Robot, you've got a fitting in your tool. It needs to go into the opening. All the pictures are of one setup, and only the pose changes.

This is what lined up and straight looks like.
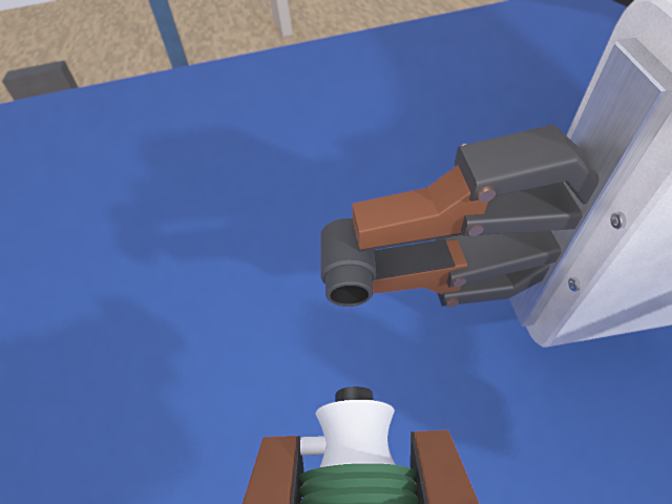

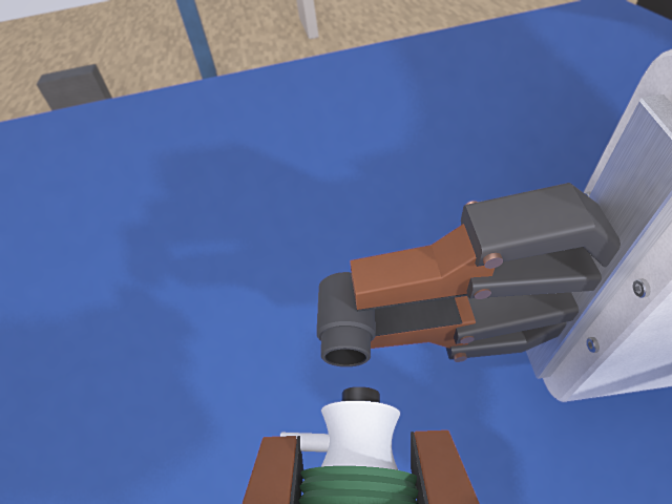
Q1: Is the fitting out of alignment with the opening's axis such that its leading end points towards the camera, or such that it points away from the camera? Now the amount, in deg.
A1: 2 degrees towards
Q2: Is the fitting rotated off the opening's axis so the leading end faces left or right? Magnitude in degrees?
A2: 2 degrees right
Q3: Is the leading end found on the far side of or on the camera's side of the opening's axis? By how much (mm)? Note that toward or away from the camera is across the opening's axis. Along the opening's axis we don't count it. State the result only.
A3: 3.5 mm to the camera's side
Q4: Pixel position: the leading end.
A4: (360, 392)
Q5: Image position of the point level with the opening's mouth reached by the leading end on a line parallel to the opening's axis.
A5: (360, 352)
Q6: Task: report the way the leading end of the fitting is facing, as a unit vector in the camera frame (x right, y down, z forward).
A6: [0.05, -0.83, 0.56]

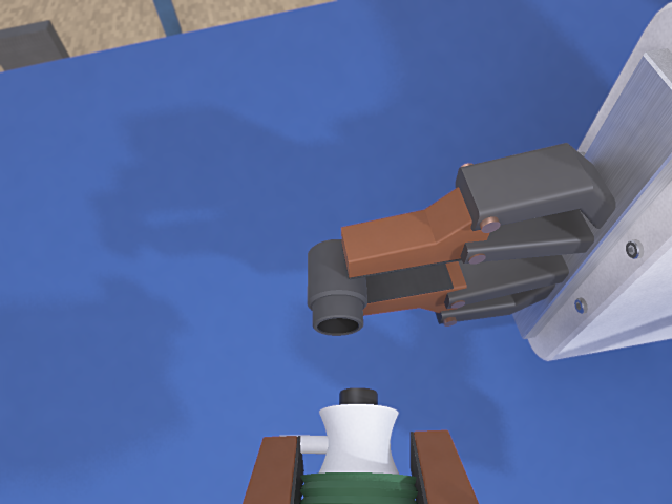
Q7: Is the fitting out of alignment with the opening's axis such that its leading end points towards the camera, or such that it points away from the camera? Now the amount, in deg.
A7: 1 degree towards
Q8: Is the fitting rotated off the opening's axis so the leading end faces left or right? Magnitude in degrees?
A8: 3 degrees right
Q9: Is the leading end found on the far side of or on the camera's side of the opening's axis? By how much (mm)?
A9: 2.0 mm to the far side
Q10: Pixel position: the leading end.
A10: (358, 392)
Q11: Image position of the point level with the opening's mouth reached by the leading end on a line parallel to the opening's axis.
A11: (355, 328)
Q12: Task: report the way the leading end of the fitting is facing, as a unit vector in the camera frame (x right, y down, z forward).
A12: [0.02, -0.86, 0.51]
